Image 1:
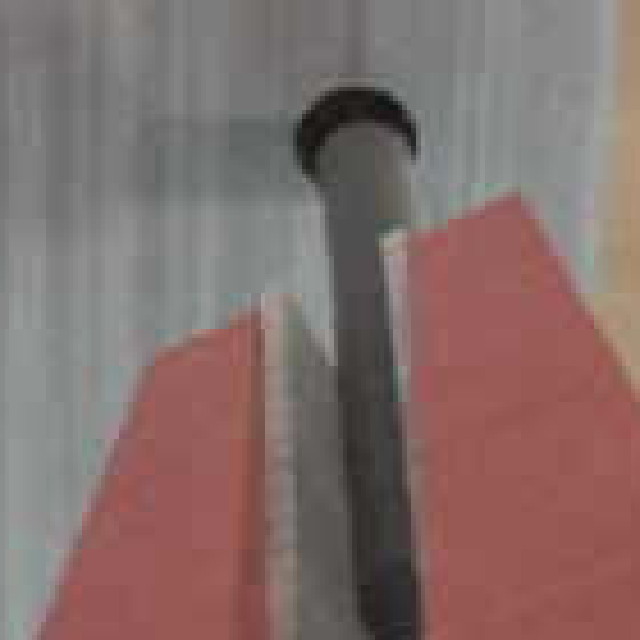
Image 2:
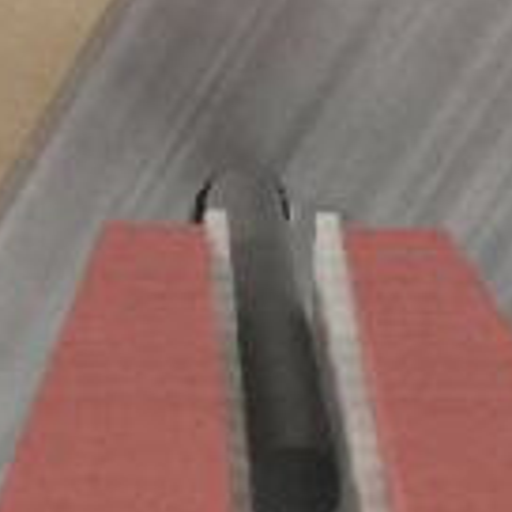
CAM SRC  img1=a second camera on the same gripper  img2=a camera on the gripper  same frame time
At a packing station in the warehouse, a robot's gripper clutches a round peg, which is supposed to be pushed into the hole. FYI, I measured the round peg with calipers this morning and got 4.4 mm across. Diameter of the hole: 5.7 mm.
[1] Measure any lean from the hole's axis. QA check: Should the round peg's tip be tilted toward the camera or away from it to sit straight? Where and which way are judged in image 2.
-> The tip should be tilted 2° toward the camera.
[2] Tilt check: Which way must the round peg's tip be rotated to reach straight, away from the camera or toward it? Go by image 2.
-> The tip must be rotated 2° toward the camera.
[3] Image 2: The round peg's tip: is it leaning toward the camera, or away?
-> away
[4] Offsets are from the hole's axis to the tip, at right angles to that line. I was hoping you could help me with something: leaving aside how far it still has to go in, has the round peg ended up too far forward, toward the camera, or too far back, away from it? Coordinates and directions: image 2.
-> forward
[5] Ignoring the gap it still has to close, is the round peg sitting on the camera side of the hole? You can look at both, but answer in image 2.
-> Yes
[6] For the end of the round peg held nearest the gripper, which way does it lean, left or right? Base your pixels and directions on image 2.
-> right
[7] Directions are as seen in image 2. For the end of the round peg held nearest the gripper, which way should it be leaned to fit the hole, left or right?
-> left
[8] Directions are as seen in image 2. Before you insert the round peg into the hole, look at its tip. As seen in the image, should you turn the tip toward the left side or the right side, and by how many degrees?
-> The right side, 2 degrees
